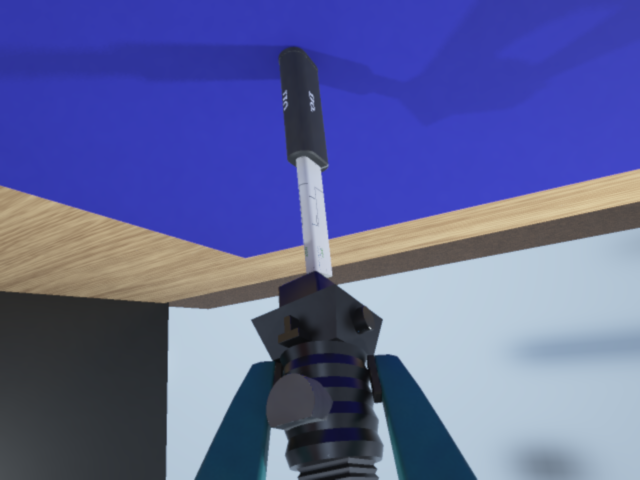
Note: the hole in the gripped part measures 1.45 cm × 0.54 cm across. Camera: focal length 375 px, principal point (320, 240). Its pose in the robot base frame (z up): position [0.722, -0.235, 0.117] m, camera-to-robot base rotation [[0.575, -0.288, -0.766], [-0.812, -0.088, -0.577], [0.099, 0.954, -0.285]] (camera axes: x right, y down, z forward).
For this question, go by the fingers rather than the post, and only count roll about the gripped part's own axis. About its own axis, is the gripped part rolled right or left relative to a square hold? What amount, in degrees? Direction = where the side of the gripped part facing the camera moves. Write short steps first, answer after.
Across its leading end, its midline runs from (297, 300) to (335, 283)
Square in the fingers, that would run from (293, 294) to (339, 289)
So it's rolled about 31° left
Final answer: left, 31 degrees

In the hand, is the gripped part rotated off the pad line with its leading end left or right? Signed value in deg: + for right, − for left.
-4

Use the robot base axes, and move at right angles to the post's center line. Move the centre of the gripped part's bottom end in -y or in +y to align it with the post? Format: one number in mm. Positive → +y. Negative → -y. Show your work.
Move right ≈ 1.8 mm, along [0.59, -0.81, 0.00]
Move away from the camera ≈ 0.8 mm, along [-0.81, -0.59, 0.00]
y: 1.8 × -0.81 + 0.8 × -0.59 = -1.9 mm
Final answer: -1.9

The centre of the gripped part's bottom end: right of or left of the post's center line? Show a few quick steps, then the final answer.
Leading end at (316, 292), post at (319, 275)
Gap along the axis ≈ 6.4 mm
Pushed straight on, it lands at (314, 275)
Its miss has a component of 4.9 px left
Scale that way ≈ 2.69 px/mm
Offset = 4.9 / 2.69 = 1.8 mm
Final answer: left

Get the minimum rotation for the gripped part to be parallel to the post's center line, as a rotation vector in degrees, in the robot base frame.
[11, -17, 0]

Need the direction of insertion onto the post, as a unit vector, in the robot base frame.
[0.00, 0.00, -1.00]

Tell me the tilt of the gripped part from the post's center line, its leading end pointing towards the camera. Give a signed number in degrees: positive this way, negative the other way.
-21

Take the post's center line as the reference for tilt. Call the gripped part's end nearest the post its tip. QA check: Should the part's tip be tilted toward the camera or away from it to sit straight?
The tip should be tilted 21° toward the camera.
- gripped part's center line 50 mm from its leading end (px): (335, 445)
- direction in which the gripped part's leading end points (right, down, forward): [-0.11, -0.79, 0.60]
